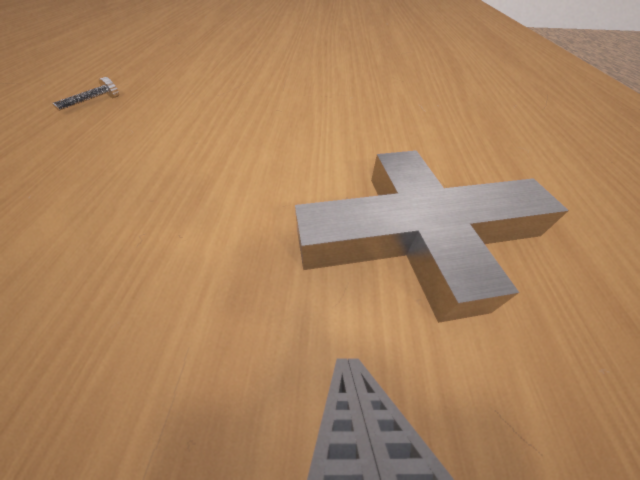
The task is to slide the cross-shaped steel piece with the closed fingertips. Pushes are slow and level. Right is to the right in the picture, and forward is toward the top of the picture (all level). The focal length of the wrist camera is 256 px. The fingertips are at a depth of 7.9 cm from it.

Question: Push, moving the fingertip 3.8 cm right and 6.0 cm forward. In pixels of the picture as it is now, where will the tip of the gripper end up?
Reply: [422, 223]

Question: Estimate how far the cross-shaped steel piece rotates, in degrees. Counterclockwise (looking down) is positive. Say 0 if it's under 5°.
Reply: 0

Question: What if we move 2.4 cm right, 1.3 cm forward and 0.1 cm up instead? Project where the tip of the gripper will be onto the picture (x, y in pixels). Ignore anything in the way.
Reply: [415, 322]

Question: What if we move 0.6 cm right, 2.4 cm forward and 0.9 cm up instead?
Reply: [362, 282]

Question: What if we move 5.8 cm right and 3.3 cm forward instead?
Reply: [489, 275]

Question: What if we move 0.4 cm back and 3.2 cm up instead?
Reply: [364, 349]

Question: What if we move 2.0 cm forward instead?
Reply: [343, 304]

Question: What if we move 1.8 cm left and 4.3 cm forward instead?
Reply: [297, 250]
